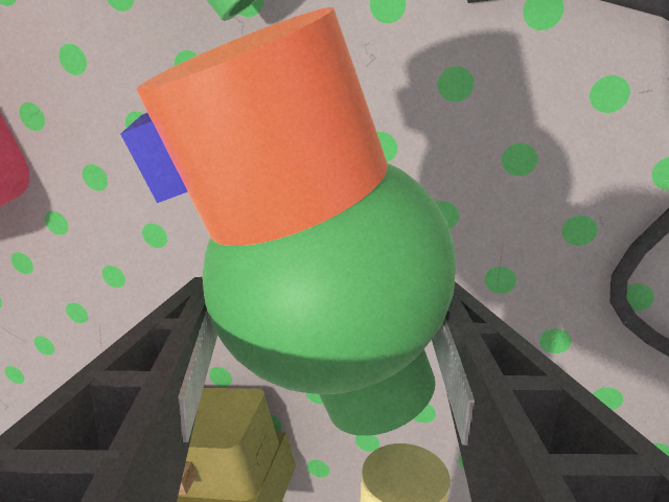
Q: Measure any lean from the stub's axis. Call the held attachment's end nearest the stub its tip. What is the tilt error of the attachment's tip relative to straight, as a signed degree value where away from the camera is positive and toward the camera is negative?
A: +4.3°

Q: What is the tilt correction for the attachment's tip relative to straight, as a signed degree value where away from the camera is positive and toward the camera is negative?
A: -4.3°

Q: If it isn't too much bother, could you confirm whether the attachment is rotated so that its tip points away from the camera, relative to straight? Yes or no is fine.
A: Yes

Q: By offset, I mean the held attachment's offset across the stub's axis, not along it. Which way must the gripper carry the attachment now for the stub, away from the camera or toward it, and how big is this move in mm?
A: Toward the camera, 6 mm.

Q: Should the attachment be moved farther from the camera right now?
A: No

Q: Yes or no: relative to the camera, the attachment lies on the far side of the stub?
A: Yes

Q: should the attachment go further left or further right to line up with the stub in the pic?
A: further right

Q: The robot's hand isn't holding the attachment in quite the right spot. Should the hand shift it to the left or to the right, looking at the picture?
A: It should shift it to the right.

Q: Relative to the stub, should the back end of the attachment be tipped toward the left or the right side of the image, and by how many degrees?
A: Toward the right side, 21.6 degrees

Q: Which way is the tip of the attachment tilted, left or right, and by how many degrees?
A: Right, 21.6 degrees
